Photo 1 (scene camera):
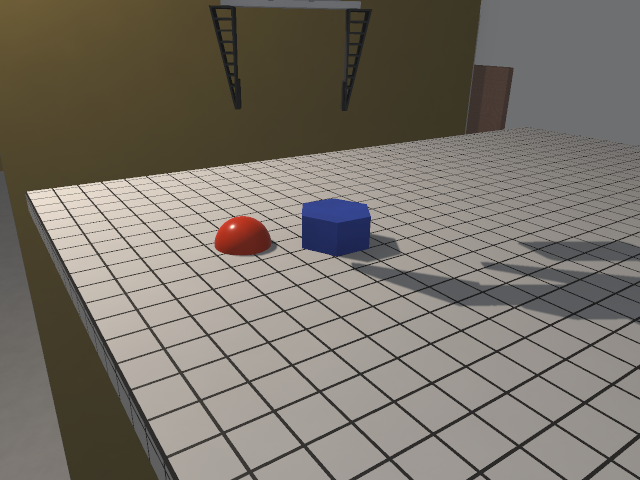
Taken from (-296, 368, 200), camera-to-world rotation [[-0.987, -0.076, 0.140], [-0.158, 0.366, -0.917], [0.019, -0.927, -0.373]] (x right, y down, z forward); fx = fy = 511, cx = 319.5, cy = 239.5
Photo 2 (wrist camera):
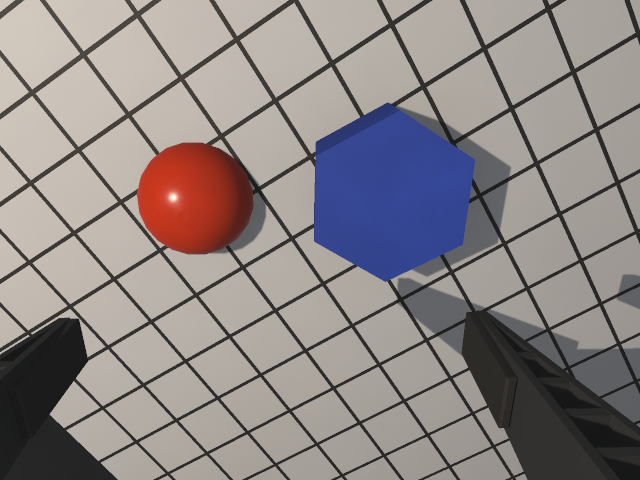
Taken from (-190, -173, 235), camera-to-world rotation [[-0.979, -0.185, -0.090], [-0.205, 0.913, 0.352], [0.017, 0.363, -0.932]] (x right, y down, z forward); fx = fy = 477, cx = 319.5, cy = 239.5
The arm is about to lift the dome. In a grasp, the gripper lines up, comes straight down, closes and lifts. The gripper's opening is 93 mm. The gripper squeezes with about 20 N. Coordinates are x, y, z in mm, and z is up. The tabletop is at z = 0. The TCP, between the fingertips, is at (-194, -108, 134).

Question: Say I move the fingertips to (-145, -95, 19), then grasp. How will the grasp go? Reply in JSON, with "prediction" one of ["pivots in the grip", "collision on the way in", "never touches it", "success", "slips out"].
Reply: {"prediction": "slips out"}

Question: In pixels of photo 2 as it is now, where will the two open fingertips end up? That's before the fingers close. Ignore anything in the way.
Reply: (86, 208) and (283, 205)

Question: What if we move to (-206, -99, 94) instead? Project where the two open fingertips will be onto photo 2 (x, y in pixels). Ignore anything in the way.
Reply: (174, 300) and (453, 296)

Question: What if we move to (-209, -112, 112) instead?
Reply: (171, 293) and (493, 288)
